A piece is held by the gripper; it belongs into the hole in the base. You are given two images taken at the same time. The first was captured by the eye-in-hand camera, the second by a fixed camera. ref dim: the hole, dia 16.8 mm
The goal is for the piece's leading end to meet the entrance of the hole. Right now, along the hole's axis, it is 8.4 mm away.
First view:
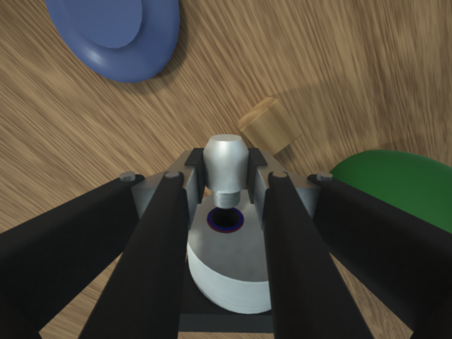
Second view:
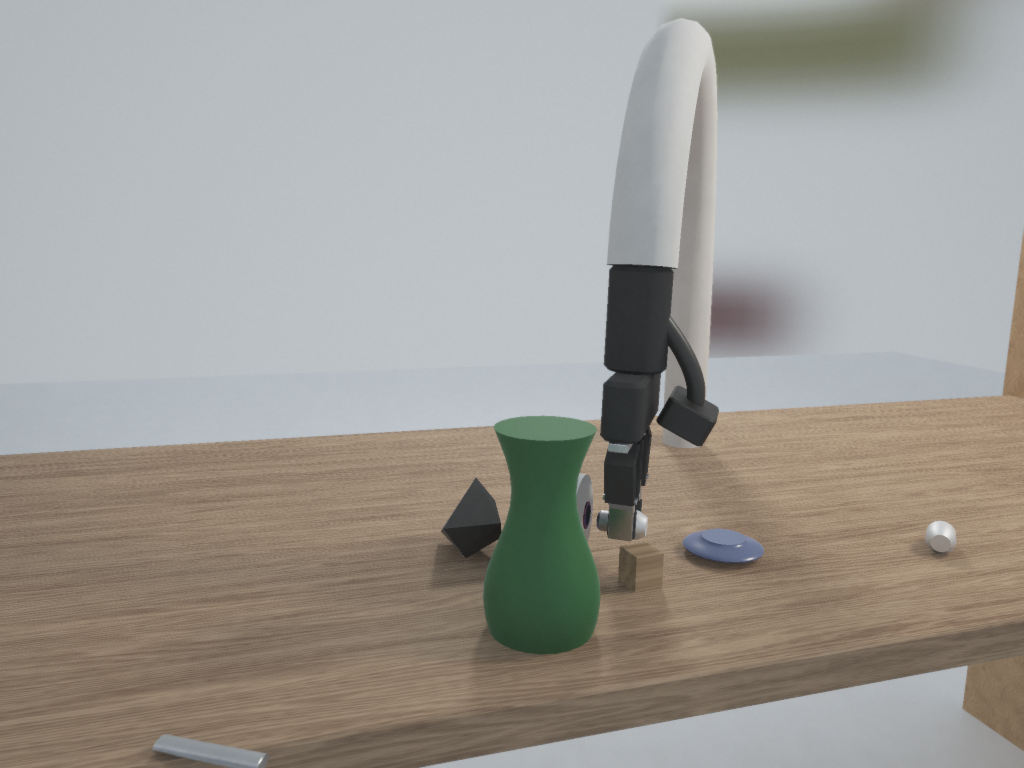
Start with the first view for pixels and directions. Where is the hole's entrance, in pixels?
(225, 217)

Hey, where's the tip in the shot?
(226, 202)

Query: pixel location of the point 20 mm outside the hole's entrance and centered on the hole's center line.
(226, 188)

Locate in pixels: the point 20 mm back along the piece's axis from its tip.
(226, 172)

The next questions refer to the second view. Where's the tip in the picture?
(597, 519)

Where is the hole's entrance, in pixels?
(587, 515)

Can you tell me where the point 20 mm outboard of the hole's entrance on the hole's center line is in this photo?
(612, 518)

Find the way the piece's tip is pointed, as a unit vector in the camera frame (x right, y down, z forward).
[-0.96, -0.09, 0.28]

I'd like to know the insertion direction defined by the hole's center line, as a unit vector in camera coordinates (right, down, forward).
[-0.95, -0.07, 0.32]

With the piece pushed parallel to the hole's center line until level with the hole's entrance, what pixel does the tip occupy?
(587, 518)

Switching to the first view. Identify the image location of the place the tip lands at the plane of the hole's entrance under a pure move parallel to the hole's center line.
(225, 214)

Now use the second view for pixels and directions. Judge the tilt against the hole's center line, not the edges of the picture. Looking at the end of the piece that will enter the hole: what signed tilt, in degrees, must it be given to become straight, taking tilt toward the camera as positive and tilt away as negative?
-2°

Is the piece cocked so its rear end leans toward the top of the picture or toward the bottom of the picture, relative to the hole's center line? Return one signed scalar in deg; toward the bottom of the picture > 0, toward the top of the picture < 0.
+1

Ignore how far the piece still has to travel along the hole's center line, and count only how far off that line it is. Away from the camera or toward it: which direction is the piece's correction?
Toward the camera.

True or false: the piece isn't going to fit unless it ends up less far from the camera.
True

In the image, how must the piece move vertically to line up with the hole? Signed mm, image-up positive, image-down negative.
+2.6 mm

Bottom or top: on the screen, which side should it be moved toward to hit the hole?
top
